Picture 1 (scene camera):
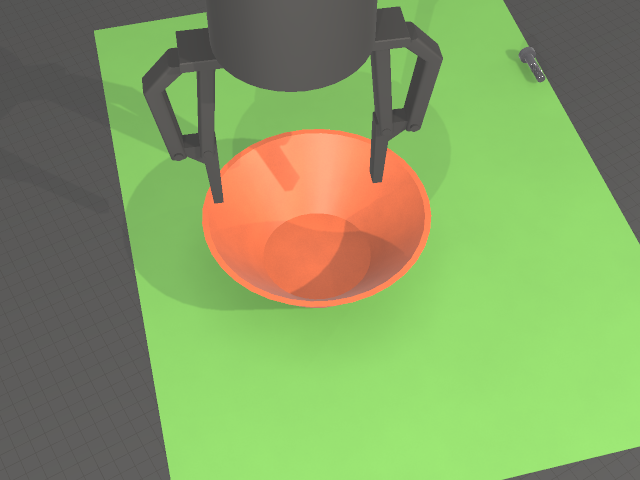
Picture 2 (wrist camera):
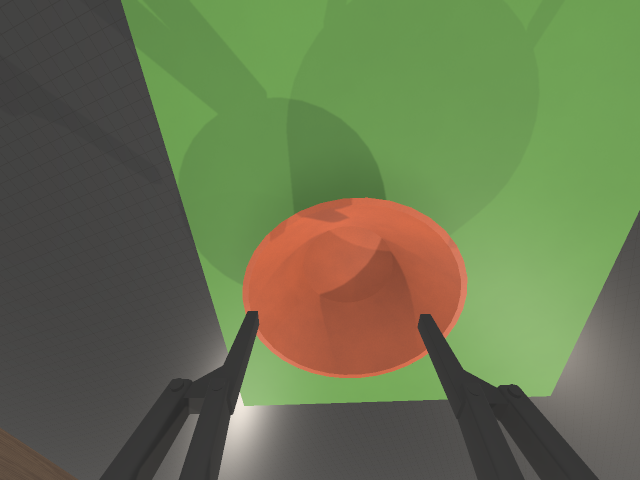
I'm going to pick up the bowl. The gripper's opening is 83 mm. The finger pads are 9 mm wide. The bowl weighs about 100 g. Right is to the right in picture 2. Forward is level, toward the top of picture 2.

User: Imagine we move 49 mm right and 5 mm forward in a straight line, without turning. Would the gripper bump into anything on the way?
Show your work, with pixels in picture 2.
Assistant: Path of the gripper's tip: (338, 319) to (434, 312)
Height above the table: 63 mm to 63 mm
Nothing is in the way.
Answer: No.
